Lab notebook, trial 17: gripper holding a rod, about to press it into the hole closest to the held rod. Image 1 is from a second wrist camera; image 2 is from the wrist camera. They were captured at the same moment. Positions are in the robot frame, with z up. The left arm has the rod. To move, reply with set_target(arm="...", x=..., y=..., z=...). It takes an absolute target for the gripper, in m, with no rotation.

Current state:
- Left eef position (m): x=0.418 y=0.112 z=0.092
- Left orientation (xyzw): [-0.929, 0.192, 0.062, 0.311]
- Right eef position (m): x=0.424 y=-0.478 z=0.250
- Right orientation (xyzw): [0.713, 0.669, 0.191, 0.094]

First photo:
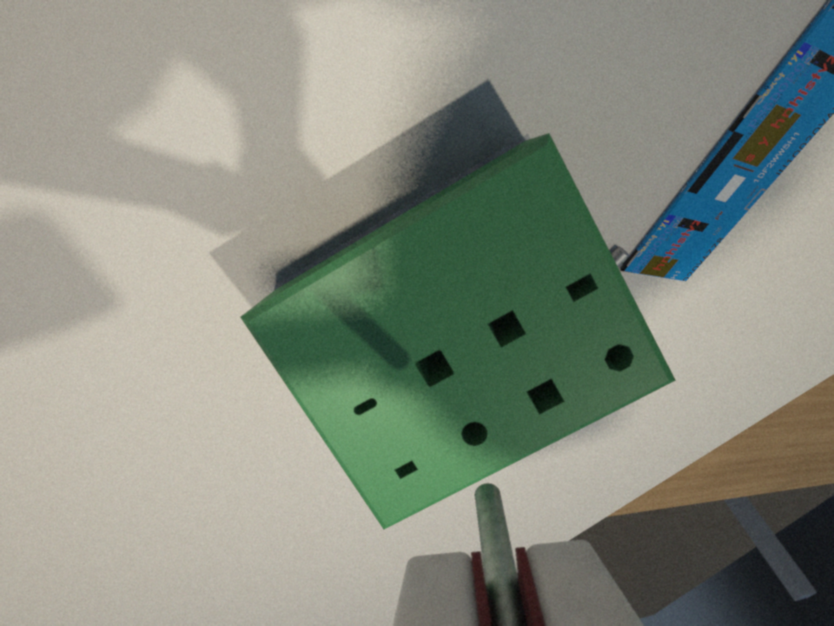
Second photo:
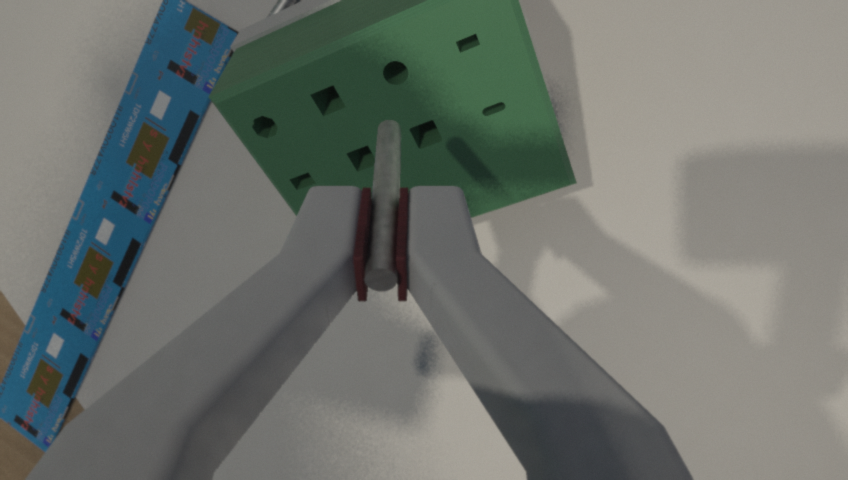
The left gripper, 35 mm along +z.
set_target(arm="left", x=0.418, y=0.112, z=0.127)
